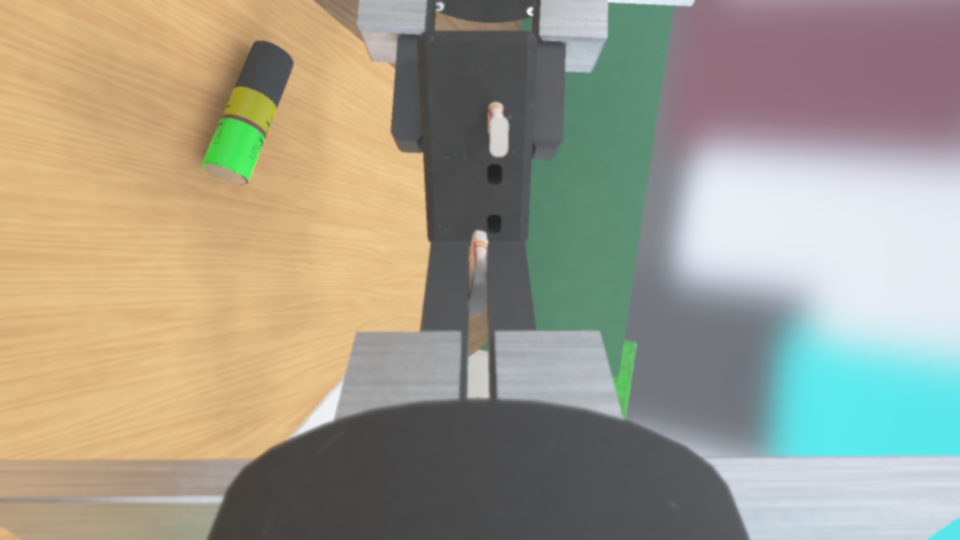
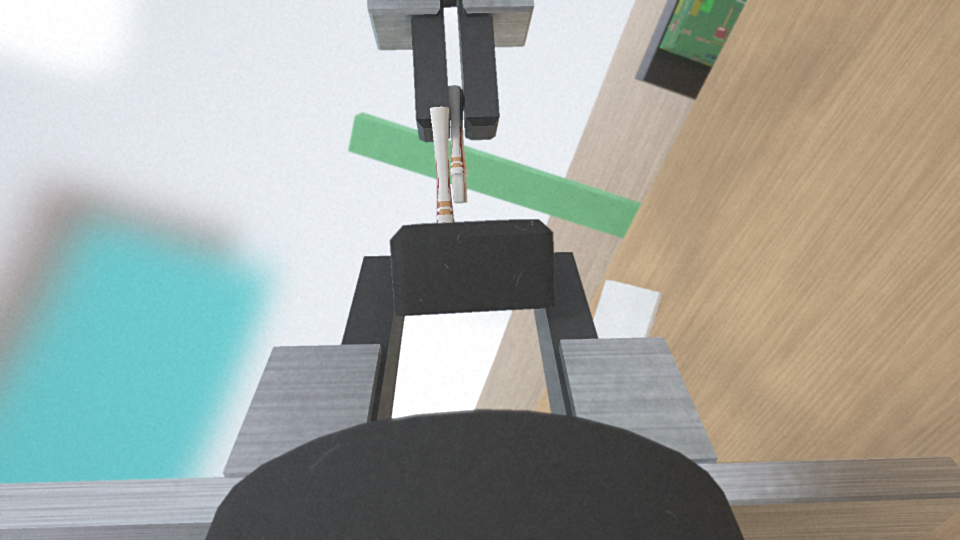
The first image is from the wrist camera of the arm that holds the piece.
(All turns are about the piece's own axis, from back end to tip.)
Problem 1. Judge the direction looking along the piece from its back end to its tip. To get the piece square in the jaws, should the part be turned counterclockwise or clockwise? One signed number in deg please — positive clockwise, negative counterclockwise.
-12.2

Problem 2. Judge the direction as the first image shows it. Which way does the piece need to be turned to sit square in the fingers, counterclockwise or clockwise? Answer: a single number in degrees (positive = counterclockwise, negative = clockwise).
12.2

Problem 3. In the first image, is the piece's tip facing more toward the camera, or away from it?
Away
